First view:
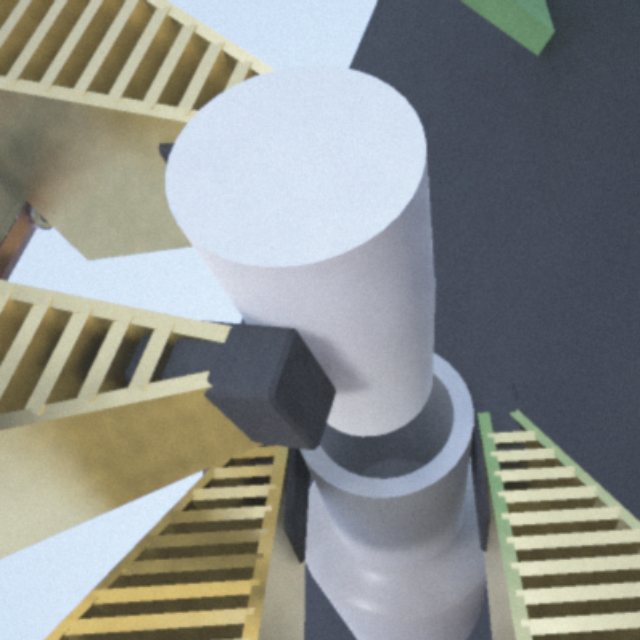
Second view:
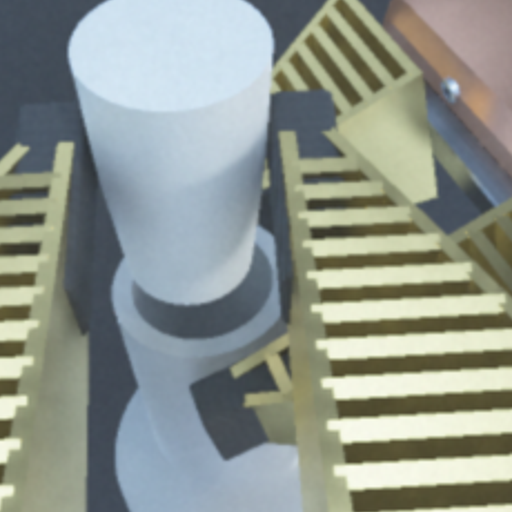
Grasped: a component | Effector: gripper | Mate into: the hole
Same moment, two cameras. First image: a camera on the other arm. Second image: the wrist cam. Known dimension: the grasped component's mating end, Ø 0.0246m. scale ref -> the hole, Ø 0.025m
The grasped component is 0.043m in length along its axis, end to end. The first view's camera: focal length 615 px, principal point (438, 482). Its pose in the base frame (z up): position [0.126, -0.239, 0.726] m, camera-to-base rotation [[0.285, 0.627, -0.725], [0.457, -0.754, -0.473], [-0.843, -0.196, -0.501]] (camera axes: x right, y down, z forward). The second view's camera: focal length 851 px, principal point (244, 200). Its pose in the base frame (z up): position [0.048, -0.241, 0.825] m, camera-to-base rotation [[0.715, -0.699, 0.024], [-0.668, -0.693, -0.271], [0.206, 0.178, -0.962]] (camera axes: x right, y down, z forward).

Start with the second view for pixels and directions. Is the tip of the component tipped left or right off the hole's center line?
Left
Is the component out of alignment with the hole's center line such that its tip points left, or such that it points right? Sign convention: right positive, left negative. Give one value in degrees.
-4
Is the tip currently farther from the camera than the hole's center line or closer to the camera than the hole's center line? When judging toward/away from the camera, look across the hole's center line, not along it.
Closer
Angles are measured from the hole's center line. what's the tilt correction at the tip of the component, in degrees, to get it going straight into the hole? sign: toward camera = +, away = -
+4°
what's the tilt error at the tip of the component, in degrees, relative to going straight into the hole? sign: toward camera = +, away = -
-4°
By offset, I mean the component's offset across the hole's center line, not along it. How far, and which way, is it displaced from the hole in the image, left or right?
1.1 mm left
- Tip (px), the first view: (370, 379)
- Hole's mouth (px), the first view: (384, 414)
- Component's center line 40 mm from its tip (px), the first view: (304, 186)
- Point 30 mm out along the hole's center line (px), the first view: (366, 301)
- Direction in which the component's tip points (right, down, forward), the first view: [0.07, 0.34, 0.94]
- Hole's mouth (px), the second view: (202, 281)
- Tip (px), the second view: (189, 253)
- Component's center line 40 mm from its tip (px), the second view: (173, 63)
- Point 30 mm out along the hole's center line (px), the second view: (177, 154)
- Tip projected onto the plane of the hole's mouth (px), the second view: (197, 289)
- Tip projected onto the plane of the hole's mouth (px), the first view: (376, 408)
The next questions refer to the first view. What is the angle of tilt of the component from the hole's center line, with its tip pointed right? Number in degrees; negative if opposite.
5
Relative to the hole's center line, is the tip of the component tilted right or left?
Right
